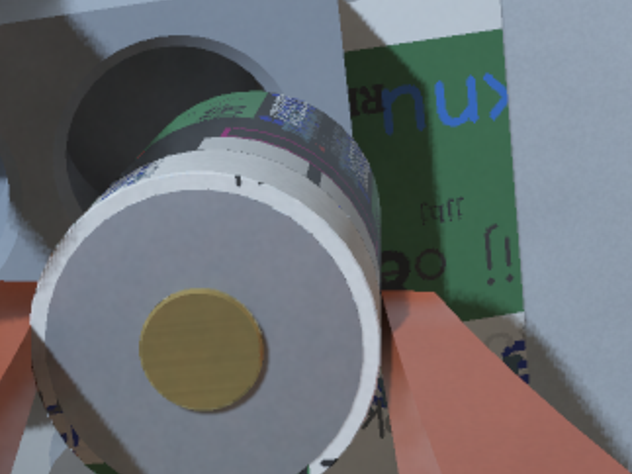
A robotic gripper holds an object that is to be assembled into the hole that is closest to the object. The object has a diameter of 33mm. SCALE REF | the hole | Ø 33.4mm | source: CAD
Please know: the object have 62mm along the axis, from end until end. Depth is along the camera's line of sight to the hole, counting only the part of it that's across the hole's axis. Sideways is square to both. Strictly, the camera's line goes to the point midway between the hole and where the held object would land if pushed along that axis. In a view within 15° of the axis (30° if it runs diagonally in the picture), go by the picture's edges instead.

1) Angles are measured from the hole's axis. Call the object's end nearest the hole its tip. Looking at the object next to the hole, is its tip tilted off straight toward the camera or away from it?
Its tip is tilted off away from the camera.

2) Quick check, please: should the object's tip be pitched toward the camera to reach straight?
Yes

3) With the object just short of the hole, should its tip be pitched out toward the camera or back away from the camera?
Out toward the camera

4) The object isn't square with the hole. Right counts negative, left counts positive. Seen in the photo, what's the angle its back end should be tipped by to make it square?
-10°

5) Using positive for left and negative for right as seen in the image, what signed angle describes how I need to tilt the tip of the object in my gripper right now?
10°

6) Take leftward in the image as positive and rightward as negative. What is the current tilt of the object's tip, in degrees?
-10°

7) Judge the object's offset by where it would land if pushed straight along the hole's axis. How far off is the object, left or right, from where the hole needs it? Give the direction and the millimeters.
6.6 mm right

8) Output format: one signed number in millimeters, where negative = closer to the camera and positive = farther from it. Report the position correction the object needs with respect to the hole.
-3.0
